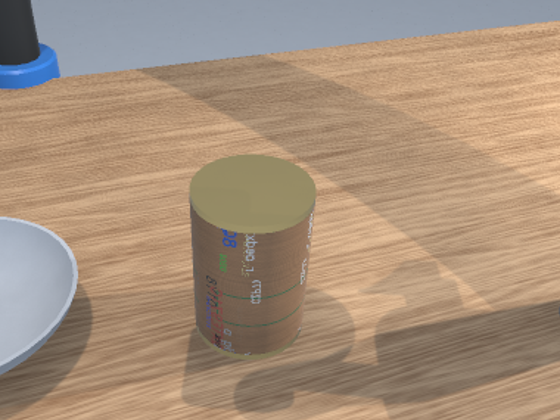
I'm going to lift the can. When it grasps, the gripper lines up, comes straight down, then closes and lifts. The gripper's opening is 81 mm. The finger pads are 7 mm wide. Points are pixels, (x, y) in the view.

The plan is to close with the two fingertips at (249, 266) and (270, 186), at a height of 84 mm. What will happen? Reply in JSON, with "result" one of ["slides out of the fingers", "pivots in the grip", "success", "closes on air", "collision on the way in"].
{"result": "success"}
